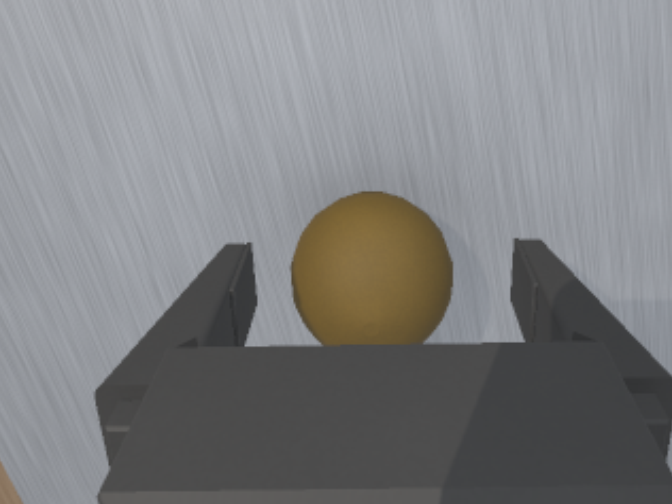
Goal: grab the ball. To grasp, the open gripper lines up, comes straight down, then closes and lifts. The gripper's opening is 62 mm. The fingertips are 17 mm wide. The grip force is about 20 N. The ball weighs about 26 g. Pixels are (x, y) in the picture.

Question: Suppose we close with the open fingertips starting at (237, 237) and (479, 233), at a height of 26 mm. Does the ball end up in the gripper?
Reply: Yes.
